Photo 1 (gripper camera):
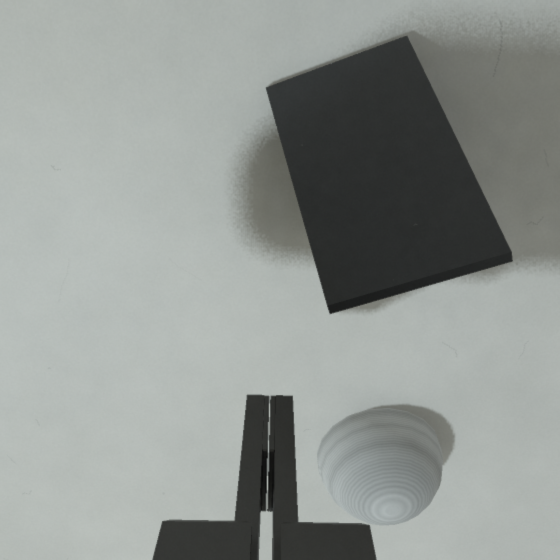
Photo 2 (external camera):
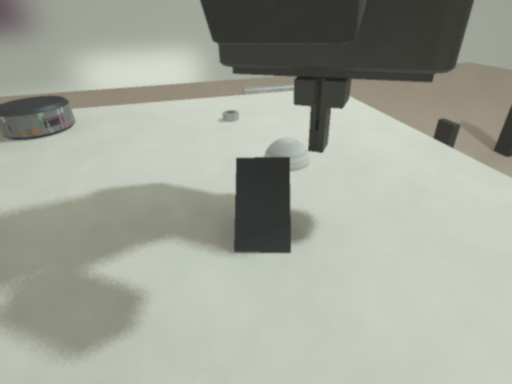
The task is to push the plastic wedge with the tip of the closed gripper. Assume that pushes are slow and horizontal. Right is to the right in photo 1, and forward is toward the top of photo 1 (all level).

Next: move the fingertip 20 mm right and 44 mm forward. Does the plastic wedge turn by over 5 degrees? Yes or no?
Yes

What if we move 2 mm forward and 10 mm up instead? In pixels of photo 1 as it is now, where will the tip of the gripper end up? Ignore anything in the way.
[268, 448]
